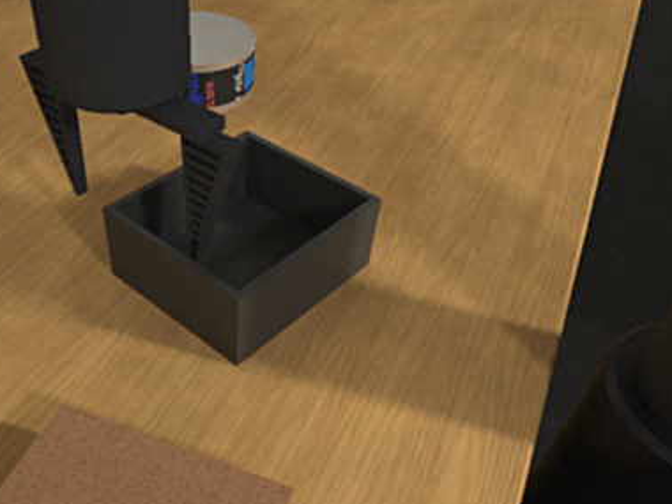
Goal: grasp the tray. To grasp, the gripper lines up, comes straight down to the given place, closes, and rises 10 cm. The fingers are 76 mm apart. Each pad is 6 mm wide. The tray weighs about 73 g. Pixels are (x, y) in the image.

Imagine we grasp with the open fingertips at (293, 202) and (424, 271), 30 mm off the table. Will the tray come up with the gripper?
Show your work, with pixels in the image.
Way in: clear.
The fingers overlap it by 11 mm from their tips.
Width at the pads: 3 mm
Once gripped, the pads press on it head-on.
Weight: about 73 g
Center of mass: (242, 245), 52 mm horizontally from the middle of where it's gripped
The pads can hold that.
Answer: Yes
